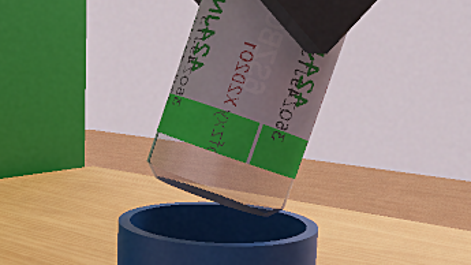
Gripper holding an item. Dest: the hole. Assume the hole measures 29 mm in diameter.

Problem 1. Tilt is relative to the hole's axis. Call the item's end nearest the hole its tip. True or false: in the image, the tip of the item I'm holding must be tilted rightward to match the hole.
True

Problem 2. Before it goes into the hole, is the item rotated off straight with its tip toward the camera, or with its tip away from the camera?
It's rotated with its tip toward the camera.

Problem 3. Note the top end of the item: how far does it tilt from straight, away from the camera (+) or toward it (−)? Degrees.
7°

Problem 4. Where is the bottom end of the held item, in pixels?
(211, 196)

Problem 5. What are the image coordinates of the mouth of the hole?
(218, 221)

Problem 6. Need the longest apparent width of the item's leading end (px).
120 px

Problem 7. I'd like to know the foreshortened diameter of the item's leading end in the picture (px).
9 px

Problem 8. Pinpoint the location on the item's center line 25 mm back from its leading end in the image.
(262, 49)

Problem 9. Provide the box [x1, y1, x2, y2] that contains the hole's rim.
[130, 203, 306, 243]

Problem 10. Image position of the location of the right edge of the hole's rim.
(306, 225)

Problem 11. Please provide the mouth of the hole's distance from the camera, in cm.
13.9 cm

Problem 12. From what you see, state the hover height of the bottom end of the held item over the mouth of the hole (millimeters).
4 mm
